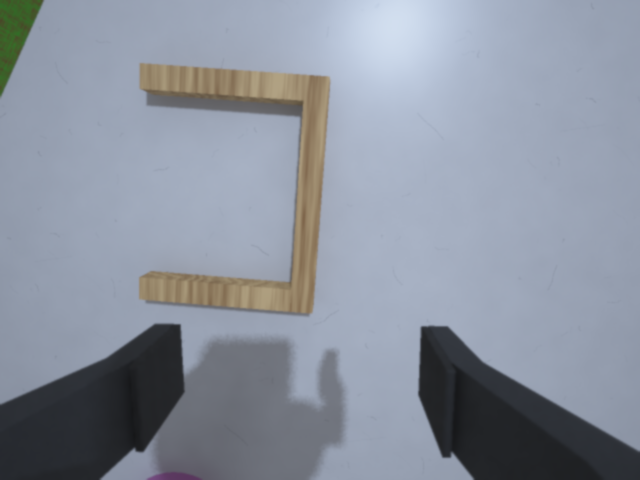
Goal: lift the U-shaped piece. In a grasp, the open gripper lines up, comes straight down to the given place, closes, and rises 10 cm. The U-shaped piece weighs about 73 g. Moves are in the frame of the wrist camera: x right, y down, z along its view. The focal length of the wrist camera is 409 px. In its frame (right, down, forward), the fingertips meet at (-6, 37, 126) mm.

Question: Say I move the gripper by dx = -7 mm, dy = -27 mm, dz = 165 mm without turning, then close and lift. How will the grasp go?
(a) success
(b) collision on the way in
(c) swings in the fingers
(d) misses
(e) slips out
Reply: a

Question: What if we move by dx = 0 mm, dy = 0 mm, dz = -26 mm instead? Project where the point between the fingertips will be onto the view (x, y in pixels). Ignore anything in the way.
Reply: (295, 390)

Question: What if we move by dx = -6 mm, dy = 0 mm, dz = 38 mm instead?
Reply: (290, 331)
